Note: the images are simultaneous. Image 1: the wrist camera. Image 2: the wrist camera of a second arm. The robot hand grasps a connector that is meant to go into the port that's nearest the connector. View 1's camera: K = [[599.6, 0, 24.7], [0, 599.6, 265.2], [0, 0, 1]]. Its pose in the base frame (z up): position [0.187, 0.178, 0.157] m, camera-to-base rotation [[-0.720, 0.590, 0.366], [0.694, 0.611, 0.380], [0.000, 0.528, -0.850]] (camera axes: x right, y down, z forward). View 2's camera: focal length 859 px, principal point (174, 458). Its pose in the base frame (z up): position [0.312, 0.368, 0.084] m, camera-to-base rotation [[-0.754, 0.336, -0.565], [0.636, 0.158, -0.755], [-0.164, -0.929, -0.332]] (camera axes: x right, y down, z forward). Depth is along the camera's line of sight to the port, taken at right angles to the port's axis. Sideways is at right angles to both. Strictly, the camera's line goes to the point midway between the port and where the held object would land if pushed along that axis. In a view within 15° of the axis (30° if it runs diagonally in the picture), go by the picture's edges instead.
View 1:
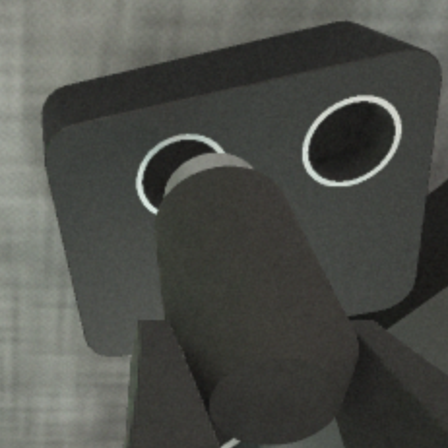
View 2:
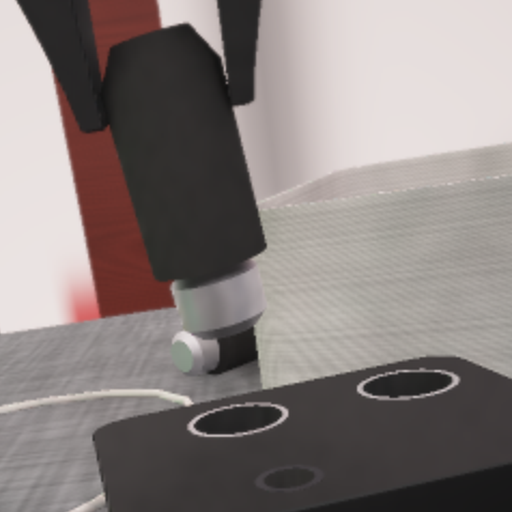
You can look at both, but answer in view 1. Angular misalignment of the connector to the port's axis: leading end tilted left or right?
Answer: right
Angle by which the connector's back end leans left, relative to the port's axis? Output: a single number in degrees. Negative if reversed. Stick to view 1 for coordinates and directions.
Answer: 6.9
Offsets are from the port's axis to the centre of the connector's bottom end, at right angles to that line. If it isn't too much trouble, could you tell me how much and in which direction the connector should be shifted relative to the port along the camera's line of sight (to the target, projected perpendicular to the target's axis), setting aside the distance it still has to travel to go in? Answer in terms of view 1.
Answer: 4.2 mm away from the camera
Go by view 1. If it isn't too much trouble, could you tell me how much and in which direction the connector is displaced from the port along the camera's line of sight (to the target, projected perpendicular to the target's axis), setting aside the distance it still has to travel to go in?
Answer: 4.2 mm toward the camera
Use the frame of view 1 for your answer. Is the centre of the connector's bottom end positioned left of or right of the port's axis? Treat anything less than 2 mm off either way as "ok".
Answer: right
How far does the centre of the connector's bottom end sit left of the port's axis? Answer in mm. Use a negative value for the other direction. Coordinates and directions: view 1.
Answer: -3.5
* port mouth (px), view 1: (182, 178)
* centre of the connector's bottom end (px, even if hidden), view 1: (209, 189)
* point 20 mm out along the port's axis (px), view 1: (205, 219)
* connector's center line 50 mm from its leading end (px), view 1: (263, 369)
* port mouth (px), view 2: (238, 419)
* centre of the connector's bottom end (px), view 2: (227, 328)
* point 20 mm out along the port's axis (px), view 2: (223, 324)
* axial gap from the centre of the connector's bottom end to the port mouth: 17.9 mm
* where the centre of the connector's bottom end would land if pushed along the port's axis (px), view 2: (240, 411)
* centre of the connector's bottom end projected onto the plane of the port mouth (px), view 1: (188, 155)
